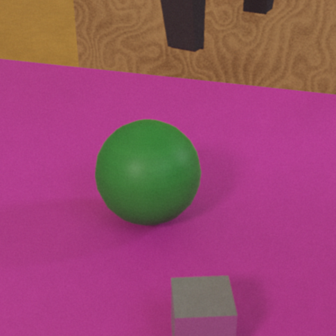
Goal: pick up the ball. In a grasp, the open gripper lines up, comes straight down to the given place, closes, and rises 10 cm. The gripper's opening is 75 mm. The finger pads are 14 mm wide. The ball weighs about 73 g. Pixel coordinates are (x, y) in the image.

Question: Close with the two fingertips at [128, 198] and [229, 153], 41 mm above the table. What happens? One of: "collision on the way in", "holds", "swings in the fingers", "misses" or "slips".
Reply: slips
